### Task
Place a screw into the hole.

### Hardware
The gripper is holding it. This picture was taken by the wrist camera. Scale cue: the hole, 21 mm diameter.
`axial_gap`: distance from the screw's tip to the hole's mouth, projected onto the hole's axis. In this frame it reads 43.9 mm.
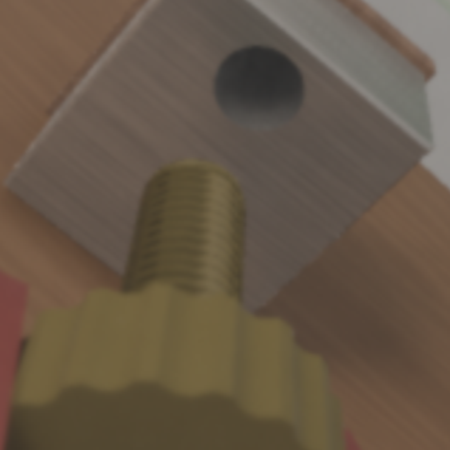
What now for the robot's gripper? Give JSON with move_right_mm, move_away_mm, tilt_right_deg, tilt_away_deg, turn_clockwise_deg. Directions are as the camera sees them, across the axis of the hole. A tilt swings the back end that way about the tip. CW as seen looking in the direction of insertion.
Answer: {"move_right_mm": 5.8, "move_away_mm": -7.1, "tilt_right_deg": -6, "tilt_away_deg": 0, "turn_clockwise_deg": 0}
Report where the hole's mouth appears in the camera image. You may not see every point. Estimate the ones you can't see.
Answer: [258, 88]
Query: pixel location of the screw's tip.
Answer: [193, 201]
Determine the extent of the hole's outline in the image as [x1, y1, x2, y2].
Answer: [213, 45, 304, 130]
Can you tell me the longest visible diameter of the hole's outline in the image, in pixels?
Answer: 92 px
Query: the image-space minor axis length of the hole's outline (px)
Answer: 84 px
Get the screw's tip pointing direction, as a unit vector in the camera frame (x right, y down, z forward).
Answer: [0.05, -0.33, 0.94]
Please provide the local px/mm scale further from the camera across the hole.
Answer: 4.0
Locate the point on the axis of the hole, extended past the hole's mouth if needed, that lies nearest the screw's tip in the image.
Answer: [233, 179]
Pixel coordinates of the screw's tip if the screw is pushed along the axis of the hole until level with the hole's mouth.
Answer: [226, 108]
